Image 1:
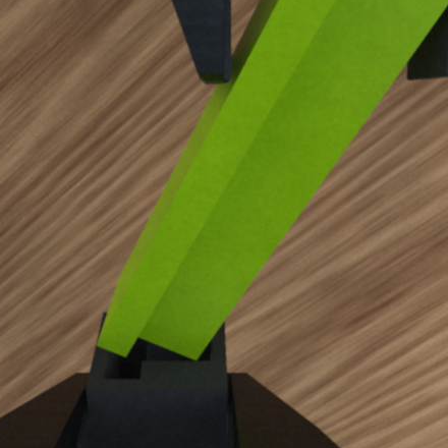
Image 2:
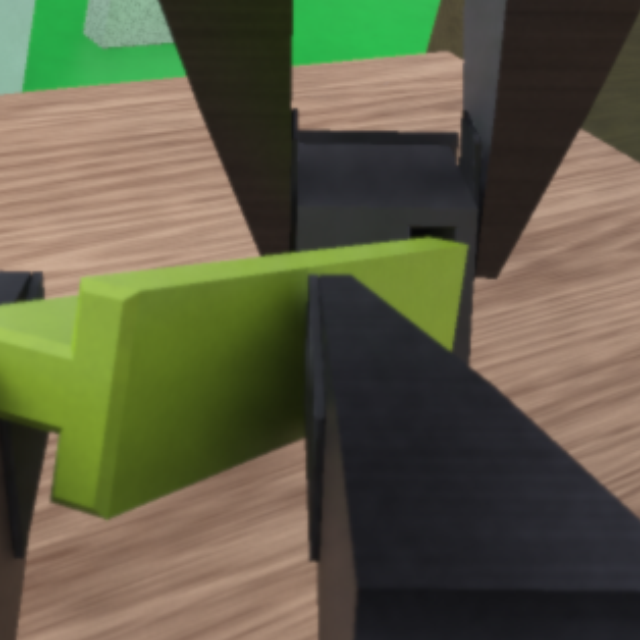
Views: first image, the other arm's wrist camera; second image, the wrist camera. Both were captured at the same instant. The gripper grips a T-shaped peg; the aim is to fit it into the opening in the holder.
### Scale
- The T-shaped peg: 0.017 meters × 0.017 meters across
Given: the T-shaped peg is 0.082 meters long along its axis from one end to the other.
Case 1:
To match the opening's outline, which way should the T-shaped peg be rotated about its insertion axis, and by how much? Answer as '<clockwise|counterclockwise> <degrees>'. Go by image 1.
counterclockwise 5

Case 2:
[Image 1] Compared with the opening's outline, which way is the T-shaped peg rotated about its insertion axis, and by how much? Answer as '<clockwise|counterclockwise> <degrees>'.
clockwise 5

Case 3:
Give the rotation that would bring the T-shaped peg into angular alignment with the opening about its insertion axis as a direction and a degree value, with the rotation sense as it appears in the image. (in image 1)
anticlockwise 5 deg

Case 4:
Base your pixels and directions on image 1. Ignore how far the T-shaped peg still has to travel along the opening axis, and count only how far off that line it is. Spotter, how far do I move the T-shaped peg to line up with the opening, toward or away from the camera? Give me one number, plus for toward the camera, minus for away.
-0.6 mm

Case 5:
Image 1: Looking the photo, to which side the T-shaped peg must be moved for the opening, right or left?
Right

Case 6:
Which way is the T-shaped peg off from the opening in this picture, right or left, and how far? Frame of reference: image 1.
Left, 1.3 mm

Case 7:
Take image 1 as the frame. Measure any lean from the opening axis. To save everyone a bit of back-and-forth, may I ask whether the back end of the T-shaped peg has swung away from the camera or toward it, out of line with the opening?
Toward

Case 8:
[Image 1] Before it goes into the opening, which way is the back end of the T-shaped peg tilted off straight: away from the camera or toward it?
The back end is tilted 17° toward the camera.

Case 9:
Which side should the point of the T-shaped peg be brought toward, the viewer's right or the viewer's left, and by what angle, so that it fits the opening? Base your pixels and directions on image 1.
The viewer's right, 23°

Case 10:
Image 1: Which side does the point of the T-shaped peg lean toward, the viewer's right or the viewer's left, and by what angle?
The viewer's left, 23°

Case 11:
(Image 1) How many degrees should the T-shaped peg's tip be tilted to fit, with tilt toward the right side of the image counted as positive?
23°
